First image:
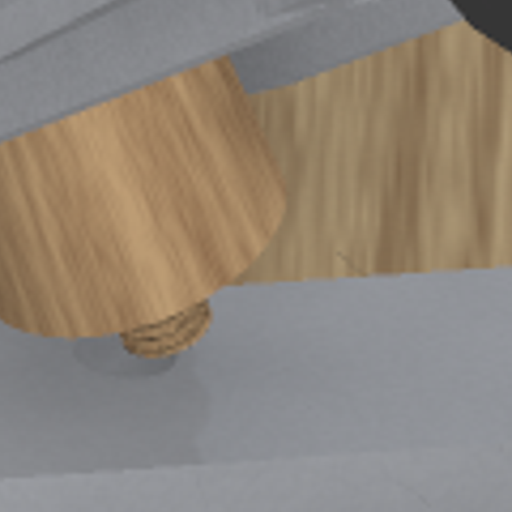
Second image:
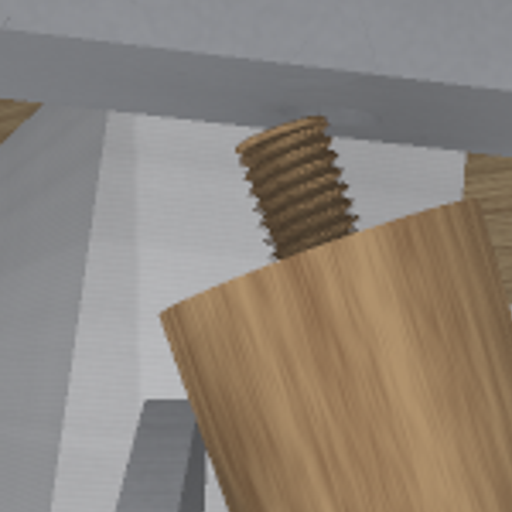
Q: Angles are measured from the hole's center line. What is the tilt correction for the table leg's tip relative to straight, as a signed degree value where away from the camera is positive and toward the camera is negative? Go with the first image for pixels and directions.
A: -11.0°
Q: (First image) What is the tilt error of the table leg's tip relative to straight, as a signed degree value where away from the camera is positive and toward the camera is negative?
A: +11.0°
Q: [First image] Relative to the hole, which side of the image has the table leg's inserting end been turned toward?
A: Right
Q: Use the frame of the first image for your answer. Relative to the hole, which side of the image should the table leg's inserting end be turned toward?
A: Left
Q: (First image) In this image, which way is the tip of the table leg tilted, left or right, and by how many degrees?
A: Right, 21.9 degrees
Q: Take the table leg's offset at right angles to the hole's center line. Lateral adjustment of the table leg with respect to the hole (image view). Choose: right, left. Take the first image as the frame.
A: Left
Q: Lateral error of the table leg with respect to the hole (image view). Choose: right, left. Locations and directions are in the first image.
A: Right
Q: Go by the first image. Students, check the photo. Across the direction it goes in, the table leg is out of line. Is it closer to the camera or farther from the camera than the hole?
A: Farther
